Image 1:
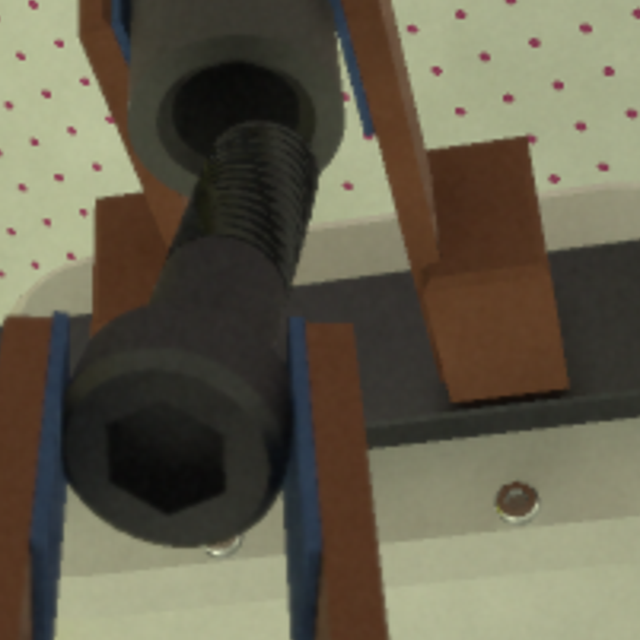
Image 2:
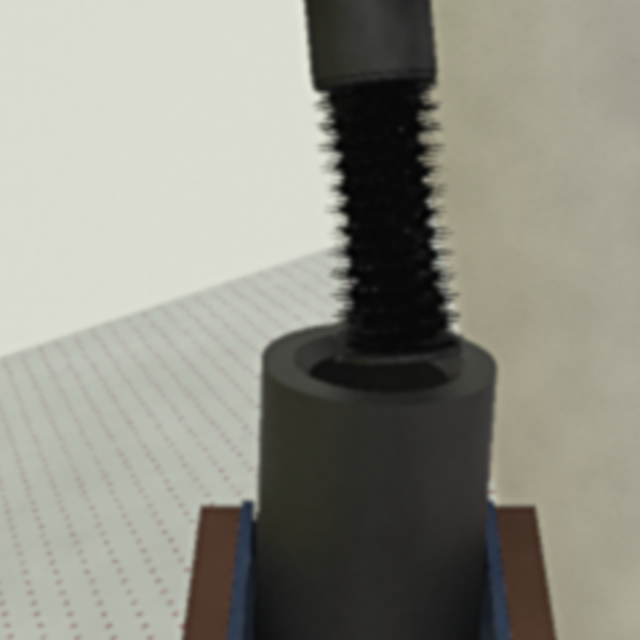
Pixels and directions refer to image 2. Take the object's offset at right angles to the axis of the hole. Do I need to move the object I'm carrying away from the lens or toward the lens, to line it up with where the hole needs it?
I need to move it away from the lens.

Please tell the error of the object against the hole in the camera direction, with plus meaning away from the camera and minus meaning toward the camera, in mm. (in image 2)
-4 mm

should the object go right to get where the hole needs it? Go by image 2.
no

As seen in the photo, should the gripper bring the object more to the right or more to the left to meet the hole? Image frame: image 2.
It should bring it more to the left.

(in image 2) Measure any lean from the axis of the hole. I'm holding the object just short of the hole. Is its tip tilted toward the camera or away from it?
Toward the camera.

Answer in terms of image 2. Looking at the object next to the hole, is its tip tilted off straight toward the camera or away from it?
Its tip is tilted off toward the camera.

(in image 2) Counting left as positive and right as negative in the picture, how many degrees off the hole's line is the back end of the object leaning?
8°

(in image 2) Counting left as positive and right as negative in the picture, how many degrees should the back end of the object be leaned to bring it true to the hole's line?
-8°
